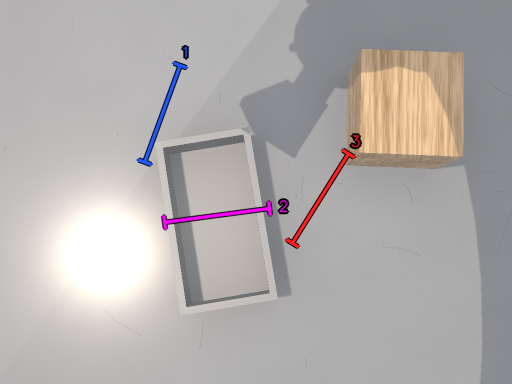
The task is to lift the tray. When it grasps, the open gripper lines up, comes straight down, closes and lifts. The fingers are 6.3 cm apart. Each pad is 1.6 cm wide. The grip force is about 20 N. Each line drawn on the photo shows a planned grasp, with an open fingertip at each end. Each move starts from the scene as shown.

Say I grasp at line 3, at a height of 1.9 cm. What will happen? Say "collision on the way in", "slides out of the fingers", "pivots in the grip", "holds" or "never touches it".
collision on the way in

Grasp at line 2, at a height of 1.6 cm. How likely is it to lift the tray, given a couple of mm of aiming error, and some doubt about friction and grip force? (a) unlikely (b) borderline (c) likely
c
